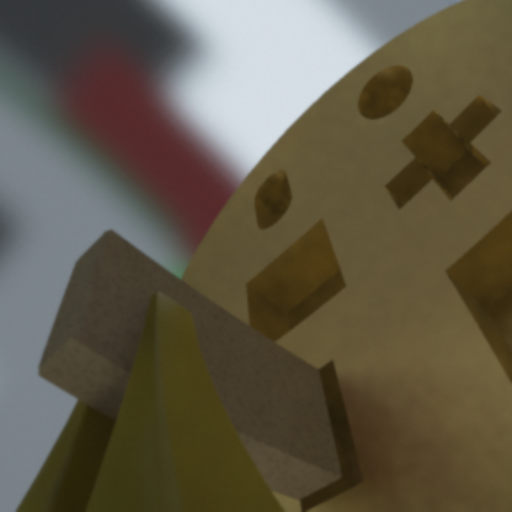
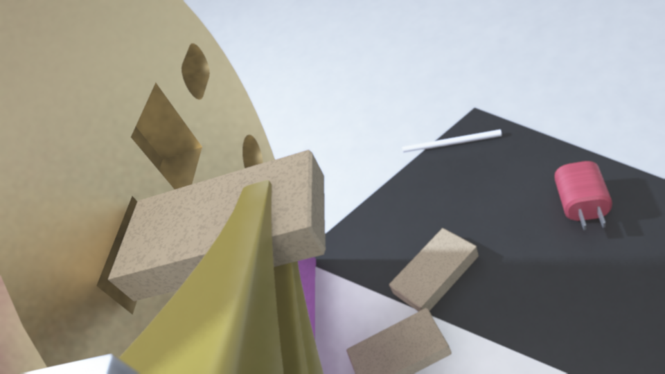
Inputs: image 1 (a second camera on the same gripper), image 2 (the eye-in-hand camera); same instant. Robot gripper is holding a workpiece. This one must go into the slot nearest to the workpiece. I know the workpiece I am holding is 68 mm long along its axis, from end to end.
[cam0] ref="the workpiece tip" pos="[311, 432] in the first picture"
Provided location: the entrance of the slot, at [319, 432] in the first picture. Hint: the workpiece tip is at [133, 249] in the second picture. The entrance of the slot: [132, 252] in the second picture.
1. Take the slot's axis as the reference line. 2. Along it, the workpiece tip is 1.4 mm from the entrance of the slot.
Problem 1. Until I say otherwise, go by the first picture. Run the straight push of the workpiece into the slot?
Yes. It's lined up and straight, so guide it straight in.
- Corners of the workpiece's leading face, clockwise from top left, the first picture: [287, 395], [318, 374], [340, 476], [302, 496]
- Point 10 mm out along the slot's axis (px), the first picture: [291, 419]
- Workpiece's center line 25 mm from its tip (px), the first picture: [237, 394]
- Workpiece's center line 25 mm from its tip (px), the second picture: [197, 231]
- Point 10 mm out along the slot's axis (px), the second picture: [157, 245]
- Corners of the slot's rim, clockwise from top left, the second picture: [132, 195], [160, 226], [132, 314], [96, 285]
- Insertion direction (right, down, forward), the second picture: [-0.94, 0.26, 0.22]
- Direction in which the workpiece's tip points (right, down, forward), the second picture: [-0.94, 0.26, 0.22]
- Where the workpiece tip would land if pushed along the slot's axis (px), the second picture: [130, 250]
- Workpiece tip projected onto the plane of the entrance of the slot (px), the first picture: [315, 434]

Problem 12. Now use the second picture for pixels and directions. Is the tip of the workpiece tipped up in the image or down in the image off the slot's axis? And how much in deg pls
0.1° up
